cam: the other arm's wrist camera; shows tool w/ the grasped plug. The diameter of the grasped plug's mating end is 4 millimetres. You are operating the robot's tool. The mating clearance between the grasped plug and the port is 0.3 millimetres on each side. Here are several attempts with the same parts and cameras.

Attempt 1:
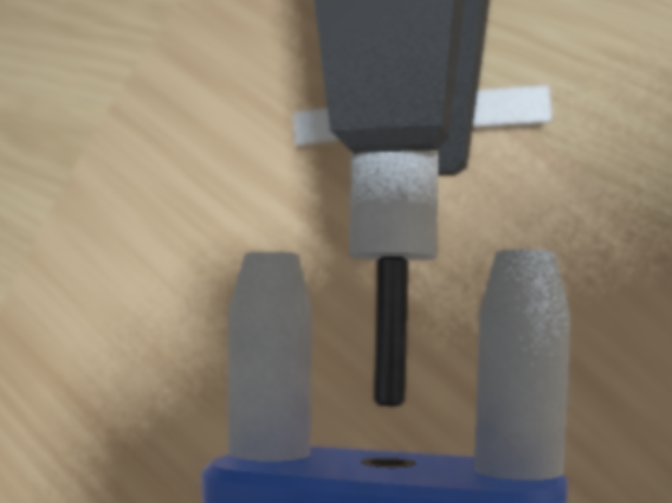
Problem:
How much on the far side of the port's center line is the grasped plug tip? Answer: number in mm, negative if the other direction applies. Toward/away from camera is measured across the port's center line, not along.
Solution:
0.1
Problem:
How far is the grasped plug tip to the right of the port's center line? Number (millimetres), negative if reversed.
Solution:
-0.1
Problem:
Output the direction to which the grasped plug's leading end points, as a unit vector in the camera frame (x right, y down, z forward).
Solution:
[-0.02, 1.00, 0.09]

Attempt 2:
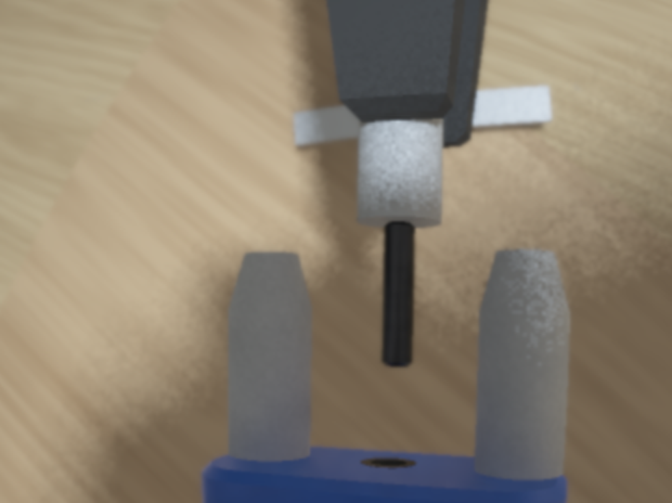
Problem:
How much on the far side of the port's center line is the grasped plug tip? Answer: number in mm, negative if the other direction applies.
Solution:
2.7
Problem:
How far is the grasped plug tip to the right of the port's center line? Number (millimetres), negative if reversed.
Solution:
0.7
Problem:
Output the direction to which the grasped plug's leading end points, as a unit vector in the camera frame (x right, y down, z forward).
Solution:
[-0.02, 1.00, 0.09]

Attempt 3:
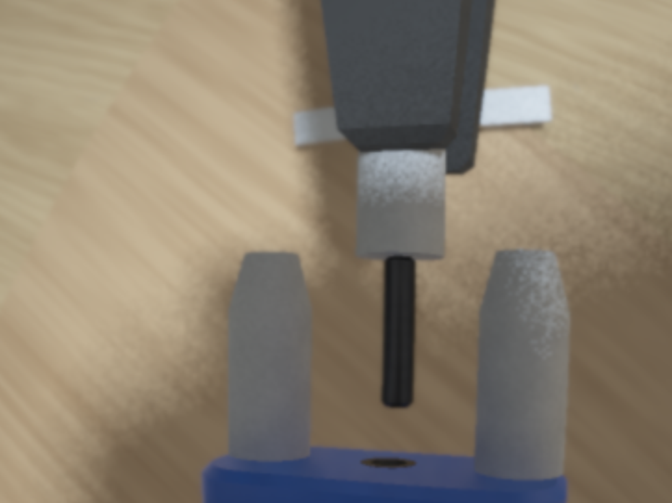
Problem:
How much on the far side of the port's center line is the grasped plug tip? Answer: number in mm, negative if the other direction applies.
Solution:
-0.7
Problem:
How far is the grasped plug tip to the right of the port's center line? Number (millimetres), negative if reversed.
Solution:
0.9
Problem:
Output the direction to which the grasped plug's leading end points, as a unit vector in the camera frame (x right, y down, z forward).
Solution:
[-0.02, 1.00, 0.09]

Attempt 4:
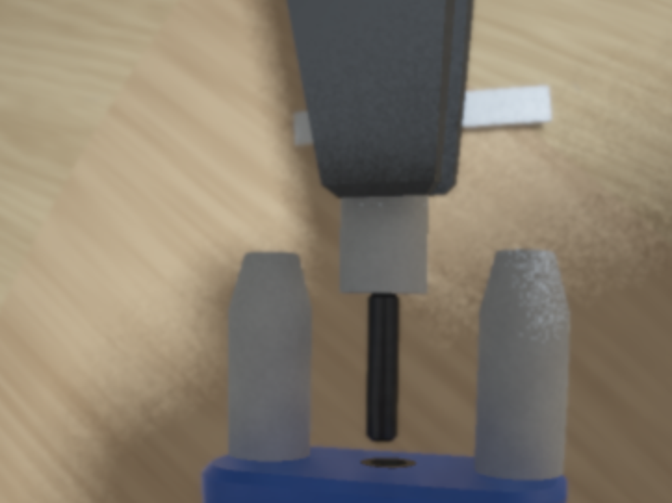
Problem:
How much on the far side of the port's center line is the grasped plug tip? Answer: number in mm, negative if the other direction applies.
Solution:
0.7
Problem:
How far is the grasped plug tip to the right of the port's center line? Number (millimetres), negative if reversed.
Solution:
-0.9
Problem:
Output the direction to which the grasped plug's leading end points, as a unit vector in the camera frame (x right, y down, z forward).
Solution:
[-0.01, 0.99, 0.12]

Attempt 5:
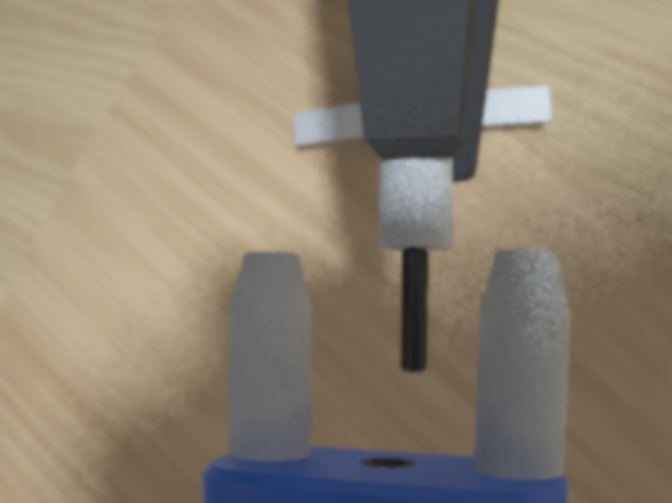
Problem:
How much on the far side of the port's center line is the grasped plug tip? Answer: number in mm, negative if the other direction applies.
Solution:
17.9
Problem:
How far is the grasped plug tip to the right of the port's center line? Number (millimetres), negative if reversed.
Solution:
3.0
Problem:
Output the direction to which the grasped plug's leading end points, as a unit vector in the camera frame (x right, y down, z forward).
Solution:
[-0.01, 0.99, 0.12]

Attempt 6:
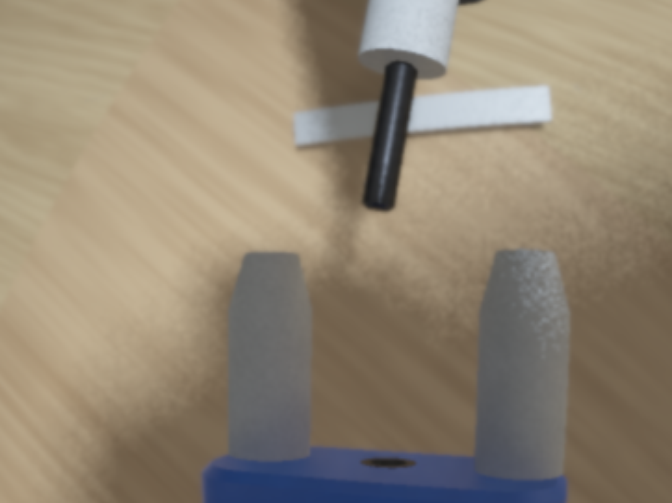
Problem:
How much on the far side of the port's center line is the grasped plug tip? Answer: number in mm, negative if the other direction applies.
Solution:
-4.0
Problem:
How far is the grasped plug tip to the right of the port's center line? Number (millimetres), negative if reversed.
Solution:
-2.0
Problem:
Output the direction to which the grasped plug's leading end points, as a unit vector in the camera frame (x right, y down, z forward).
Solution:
[-0.17, 0.98, 0.13]
